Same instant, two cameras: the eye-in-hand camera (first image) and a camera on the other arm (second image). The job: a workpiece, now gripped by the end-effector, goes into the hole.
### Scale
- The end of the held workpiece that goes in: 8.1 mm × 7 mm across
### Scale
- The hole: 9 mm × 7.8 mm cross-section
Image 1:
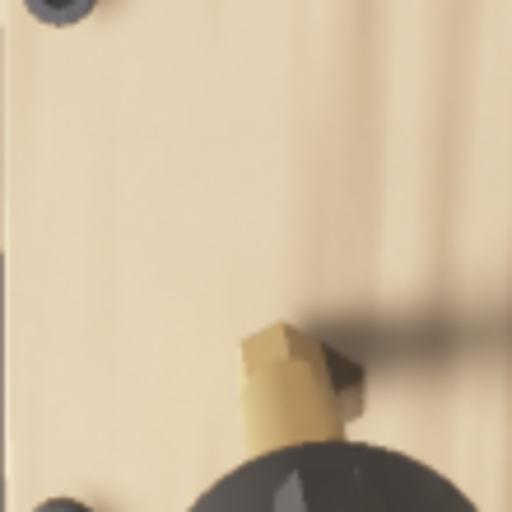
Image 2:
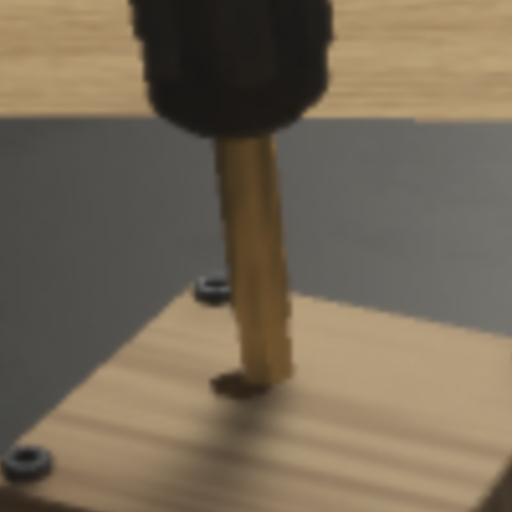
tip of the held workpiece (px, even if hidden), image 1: (278, 361)
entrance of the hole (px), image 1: (320, 390)
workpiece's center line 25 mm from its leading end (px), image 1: (303, 479)
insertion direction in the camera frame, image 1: [0.18, -0.23, 0.96]
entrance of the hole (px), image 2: (239, 385)
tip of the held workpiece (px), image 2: (268, 373)
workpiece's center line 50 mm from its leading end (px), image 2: (234, 55)
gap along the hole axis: 0.6 mm
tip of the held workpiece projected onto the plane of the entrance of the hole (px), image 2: (268, 377)
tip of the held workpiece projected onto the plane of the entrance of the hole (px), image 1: (278, 359)
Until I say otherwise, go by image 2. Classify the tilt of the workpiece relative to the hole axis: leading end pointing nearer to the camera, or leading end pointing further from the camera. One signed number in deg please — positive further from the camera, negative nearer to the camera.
7
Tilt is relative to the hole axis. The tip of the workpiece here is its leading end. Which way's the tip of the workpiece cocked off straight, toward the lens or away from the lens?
Away
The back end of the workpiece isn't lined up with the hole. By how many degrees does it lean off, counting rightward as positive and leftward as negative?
-4°
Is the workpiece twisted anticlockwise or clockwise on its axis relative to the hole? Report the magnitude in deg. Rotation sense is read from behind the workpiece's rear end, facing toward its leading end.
clockwise, 1 degree
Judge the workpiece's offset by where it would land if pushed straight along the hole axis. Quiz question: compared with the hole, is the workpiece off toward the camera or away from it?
Away from it
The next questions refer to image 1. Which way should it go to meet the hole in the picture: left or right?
Right
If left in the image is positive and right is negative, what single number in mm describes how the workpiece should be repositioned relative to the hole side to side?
-4.0 mm
